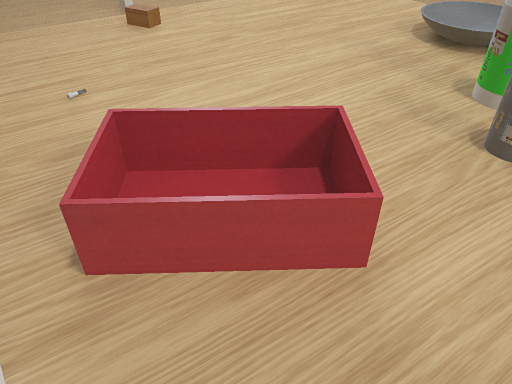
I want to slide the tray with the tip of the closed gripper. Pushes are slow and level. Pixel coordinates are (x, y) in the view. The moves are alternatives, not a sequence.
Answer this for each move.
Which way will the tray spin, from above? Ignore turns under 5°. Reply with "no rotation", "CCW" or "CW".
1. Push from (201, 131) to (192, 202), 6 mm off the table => CCW
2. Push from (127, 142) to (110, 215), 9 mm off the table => CCW
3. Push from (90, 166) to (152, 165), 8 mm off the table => CW
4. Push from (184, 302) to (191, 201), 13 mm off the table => CW
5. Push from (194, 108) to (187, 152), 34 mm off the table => CCW
